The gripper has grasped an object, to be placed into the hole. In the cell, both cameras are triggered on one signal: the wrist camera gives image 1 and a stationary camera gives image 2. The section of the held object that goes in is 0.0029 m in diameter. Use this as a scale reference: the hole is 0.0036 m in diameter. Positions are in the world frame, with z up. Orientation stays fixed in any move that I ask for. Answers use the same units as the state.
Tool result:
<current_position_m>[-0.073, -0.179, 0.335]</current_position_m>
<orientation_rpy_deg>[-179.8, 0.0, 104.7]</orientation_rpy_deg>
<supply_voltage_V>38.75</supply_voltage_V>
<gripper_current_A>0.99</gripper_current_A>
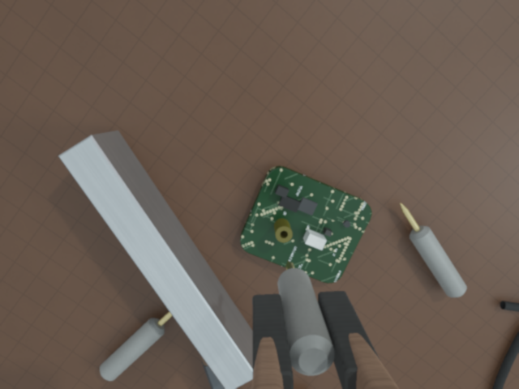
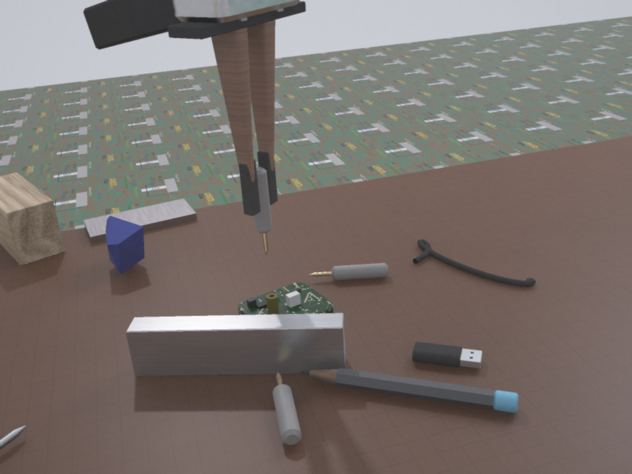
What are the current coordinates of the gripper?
[-0.073, -0.179, 0.335]
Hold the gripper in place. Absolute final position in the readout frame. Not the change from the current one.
[-0.073, -0.179, 0.335]
